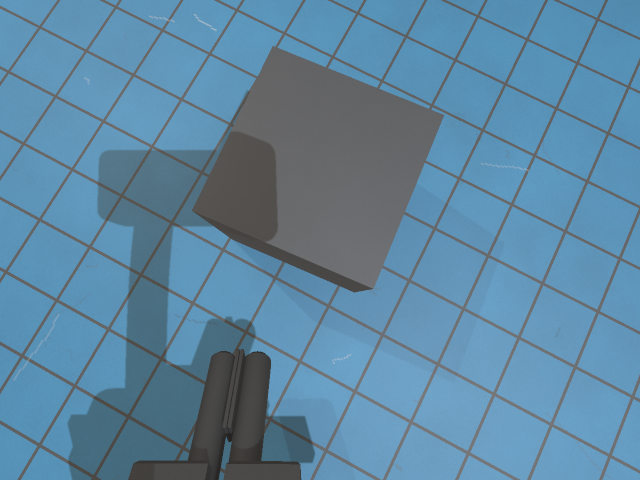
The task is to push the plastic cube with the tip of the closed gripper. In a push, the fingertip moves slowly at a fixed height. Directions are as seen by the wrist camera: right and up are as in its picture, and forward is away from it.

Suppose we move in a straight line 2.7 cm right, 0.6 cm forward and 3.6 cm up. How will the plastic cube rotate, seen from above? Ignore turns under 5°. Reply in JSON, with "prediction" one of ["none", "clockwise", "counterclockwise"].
{"prediction": "counterclockwise"}
